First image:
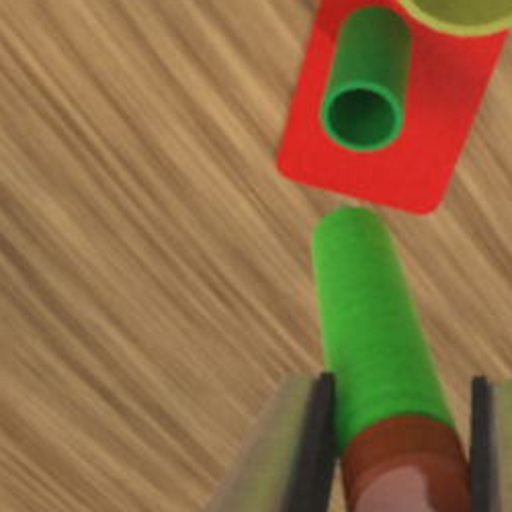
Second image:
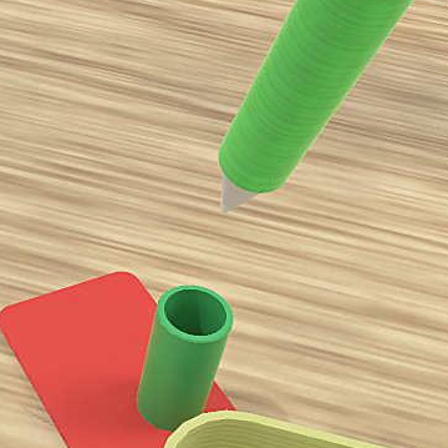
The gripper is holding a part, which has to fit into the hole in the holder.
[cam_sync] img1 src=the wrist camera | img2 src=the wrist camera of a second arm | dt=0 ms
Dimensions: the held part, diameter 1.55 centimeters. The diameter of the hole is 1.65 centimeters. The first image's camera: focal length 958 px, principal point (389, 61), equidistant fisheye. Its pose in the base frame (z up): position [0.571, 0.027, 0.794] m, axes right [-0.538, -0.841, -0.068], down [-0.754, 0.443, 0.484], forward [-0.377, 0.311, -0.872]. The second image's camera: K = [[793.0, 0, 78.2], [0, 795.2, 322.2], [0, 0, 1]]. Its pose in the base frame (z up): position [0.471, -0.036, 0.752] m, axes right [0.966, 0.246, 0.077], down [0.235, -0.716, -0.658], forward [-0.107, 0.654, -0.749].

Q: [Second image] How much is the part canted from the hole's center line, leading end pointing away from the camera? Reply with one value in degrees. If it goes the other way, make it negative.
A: 18
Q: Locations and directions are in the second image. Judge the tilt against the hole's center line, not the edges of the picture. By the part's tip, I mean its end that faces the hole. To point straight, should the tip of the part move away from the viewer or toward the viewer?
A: toward
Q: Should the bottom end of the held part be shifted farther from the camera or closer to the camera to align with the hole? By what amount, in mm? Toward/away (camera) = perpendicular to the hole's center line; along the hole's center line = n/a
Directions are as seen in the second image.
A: 0.9 mm closer
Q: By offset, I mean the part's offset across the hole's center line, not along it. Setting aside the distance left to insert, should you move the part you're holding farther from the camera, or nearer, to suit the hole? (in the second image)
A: Nearer
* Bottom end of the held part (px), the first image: (342, 205)
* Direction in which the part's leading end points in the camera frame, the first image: [-0.12, -0.21, 0.97]
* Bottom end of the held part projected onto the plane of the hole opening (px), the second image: (196, 309)
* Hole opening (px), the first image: (361, 117)
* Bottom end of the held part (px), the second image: (224, 210)
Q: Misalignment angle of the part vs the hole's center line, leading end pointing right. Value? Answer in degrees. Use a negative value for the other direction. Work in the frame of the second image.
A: -9
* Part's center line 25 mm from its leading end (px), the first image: (353, 252)
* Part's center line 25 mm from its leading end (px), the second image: (260, 150)
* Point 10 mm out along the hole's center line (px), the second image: (202, 285)
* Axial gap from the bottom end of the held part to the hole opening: 34.2 mm
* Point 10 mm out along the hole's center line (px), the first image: (357, 140)
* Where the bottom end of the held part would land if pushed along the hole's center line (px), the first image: (358, 118)
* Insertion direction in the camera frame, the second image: [-0.08, 0.66, 0.75]
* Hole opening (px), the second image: (195, 312)
